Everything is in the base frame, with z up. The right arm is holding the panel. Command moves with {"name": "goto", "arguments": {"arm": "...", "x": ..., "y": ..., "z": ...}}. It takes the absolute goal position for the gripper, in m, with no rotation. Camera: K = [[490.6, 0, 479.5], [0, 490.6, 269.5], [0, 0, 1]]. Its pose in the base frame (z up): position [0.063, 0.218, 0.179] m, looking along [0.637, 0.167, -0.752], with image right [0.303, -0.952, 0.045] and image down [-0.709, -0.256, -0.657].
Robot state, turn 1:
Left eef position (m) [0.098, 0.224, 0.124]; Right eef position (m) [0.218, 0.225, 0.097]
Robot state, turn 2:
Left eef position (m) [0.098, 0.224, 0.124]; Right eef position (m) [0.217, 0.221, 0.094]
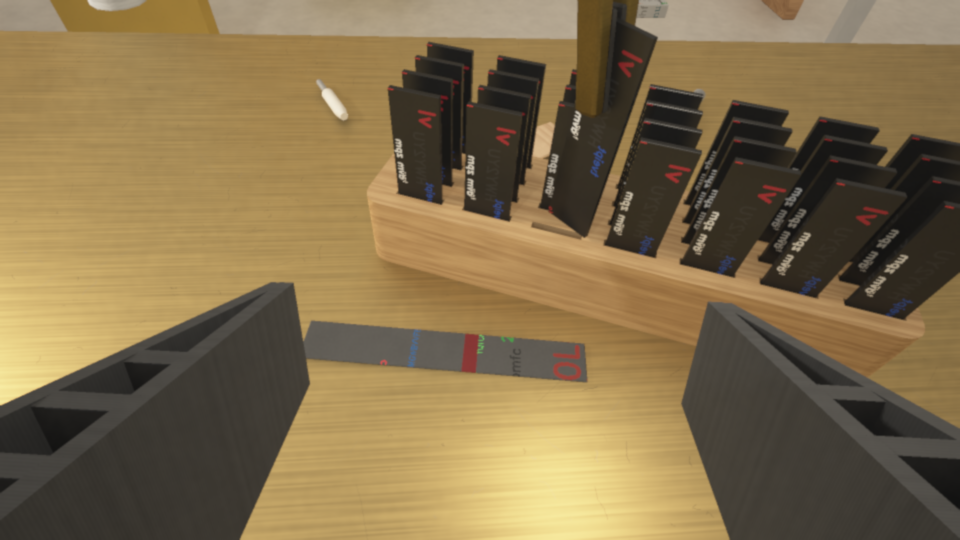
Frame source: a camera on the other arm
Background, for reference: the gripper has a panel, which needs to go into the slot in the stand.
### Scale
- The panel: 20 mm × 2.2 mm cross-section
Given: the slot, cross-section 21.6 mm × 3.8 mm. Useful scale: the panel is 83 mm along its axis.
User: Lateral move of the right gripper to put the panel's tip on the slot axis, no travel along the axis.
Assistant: {"name": "goto", "arguments": {"arm": "right", "x": 0.213, "y": 0.225, "z": 0.094}}

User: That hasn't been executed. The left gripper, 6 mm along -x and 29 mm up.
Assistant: {"name": "goto", "arguments": {"arm": "left", "x": 0.092, "y": 0.224, "z": 0.153}}

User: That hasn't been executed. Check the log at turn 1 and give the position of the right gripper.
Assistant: [0.218, 0.225, 0.097]
